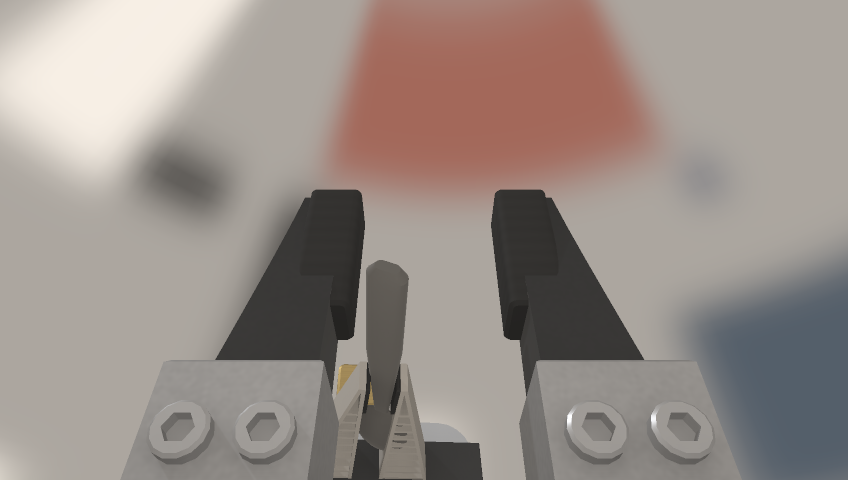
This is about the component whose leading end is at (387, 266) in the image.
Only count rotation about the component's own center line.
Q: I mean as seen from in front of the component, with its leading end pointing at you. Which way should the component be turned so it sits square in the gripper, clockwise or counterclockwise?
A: Counterclockwise
